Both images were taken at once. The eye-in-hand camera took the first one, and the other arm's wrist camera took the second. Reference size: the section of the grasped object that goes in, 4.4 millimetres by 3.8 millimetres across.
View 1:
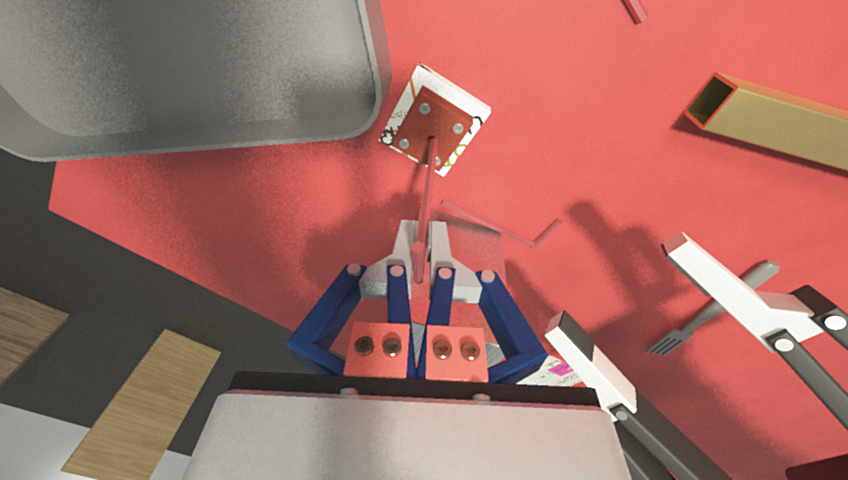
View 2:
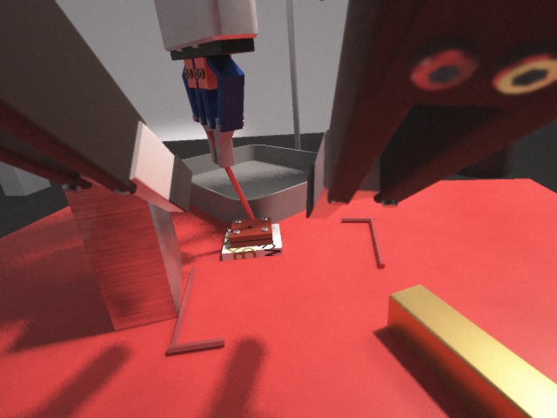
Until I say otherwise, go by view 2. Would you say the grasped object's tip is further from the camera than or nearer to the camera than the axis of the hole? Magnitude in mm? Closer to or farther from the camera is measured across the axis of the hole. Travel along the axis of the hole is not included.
0.7 mm nearer
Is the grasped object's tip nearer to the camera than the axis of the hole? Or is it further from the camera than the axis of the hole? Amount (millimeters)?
0.7 mm nearer
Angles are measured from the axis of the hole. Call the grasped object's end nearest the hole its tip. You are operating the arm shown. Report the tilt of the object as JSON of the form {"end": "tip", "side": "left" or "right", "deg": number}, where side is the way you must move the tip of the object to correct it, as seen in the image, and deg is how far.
{"end": "tip", "side": "left", "deg": 16}
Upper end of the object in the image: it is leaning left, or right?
left
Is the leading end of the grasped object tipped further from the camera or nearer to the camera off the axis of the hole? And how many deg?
7° further
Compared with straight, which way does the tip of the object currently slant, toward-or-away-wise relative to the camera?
Away from the camera
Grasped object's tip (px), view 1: (434, 140)
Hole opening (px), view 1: (431, 139)
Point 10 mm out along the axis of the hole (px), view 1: (429, 148)
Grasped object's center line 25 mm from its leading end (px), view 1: (429, 180)
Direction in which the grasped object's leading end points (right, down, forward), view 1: [0.10, -0.87, 0.48]
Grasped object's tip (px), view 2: (252, 219)
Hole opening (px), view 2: (249, 227)
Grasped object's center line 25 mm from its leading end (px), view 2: (239, 192)
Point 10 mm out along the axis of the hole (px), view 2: (247, 215)
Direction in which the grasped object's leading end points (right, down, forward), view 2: [0.34, 0.80, 0.49]
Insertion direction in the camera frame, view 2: [0.08, 0.92, 0.38]
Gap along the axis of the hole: 7.0 mm
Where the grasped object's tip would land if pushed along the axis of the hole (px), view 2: (253, 227)
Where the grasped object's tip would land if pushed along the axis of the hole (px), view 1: (435, 134)
